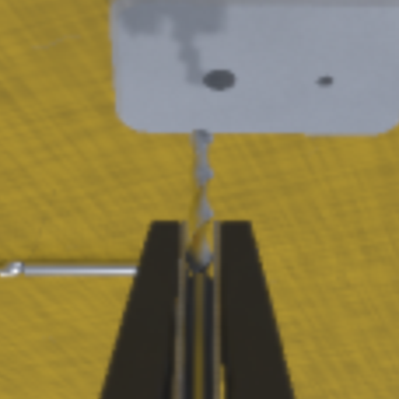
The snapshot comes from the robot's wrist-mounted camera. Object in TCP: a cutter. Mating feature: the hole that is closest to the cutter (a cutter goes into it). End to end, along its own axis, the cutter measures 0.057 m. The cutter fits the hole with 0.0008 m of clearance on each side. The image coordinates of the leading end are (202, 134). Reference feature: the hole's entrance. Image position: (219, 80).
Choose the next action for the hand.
Tilt the cutter's tail end 18° away from the viewer, pivoting on its leading end. Shift the cutter 2.6 mm to the right and 2.6 mm toward the viewer. Then guide it straight in.
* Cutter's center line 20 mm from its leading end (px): (201, 222)
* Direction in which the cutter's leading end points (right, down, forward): [0.00, -0.67, 0.74]
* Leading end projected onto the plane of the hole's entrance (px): (202, 91)
